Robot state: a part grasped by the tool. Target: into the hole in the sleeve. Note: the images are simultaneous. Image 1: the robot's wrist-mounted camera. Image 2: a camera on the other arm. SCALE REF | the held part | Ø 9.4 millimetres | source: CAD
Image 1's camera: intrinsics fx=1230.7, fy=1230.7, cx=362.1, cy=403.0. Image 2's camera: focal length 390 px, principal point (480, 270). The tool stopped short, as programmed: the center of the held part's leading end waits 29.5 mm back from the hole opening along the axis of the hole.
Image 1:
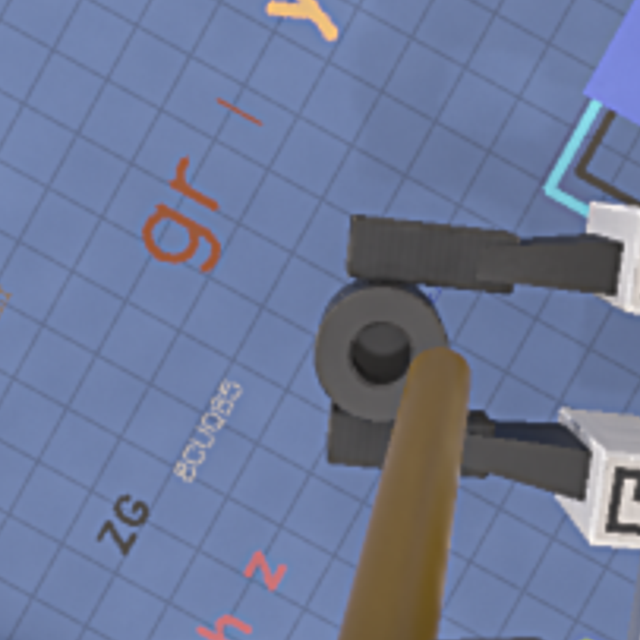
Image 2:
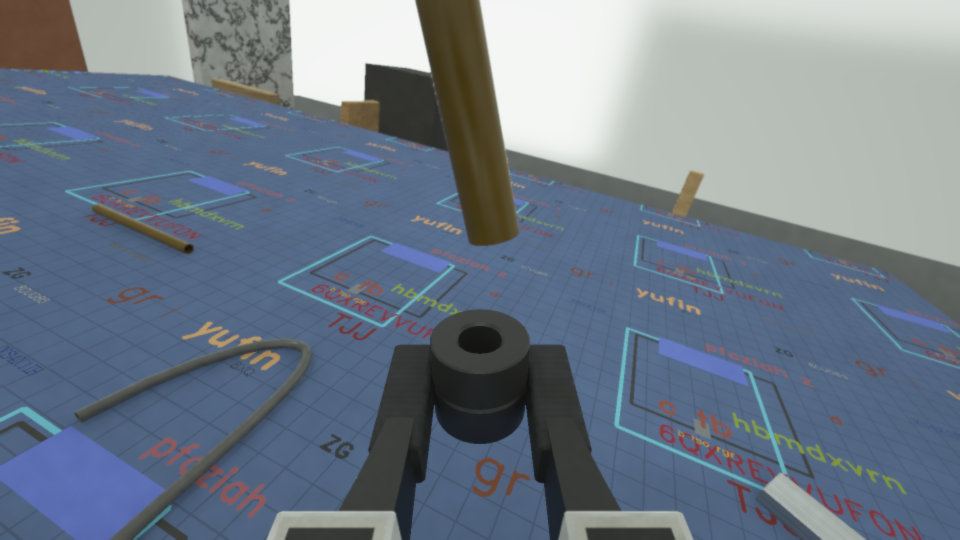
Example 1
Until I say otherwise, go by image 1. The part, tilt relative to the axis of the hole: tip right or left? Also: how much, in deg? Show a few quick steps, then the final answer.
Tip at (440, 377)
50 mm back along its center line: (408, 537)
If it were straight, that would be at (465, 459)
The difference has a component of 56.0 px left
At about 9.17 px/mm, that's 56.0 / 9.17 = 6.1 mm
Its tail end leans asin(6.1 / 50) = 7° that way, so its tip points right
So: right, 7°
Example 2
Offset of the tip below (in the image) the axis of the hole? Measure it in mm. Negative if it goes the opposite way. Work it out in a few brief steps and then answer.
Tip at (440, 377), hole at (381, 355)
Gap along the axis ≈ 29.5 mm
Pushed straight in, it lands at (430, 346)
Its miss has a component of 9.2 px up in the image
Scale that way ≈ 5.77 px/mm
Offset = 9.2 / 5.77 = 1.6 mm
So: -1.6
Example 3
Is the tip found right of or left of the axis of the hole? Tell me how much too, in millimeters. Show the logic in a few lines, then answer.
Tip at (440, 377), hole at (381, 355)
Gap along the axis ≈ 29.5 mm
Pushed straight in, it lands at (430, 346)
Its miss has a component of 48.6 px right
Scale that way ≈ 5.84 px/mm
Offset = 48.6 / 5.84 = 8.3 mm
So: right, 8.3 mm
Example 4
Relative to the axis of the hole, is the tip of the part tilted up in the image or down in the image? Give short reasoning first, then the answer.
Tip at (440, 377)
50 mm back along its center line: (408, 537)
If it were straight, that would be at (465, 459)
The difference has a component of 81.8 px down in the image
At about 8.85 px/mm, that's 81.8 / 8.85 = 9.2 mm
Its tail end leans asin(9.2 / 50) = 11° that way, so its tip points up in the image
So: up
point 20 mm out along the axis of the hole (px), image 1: (383, 376)
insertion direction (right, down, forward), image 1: [0.01, -0.20, 0.98]
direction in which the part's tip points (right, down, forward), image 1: [0.13, -0.37, 0.92]
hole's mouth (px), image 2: (480, 336)
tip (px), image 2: (493, 236)
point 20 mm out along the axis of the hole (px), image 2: (480, 261)
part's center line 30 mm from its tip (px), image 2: (457, 50)
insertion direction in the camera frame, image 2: [0.00, 0.87, 0.48]
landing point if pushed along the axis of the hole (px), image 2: (491, 360)
